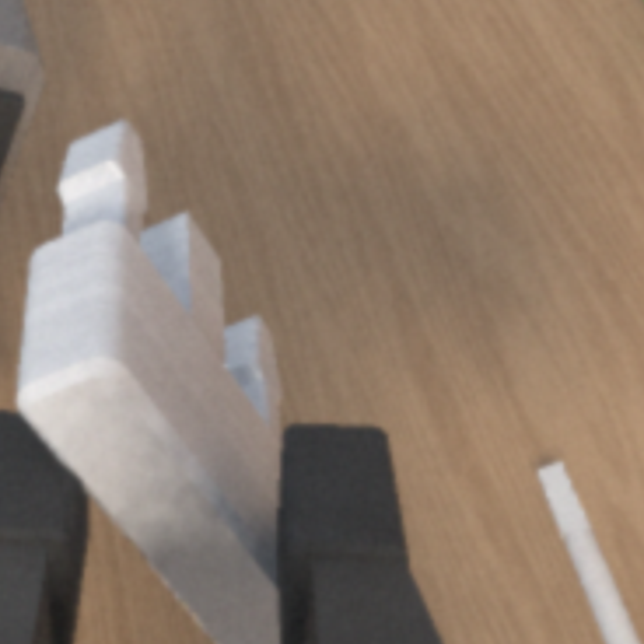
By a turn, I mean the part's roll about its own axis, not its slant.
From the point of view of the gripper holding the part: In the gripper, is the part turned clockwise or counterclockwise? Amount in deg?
29° counterclockwise

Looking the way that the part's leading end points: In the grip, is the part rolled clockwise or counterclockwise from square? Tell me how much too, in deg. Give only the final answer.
29° counterclockwise

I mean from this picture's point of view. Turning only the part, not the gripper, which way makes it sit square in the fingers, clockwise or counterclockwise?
Clockwise
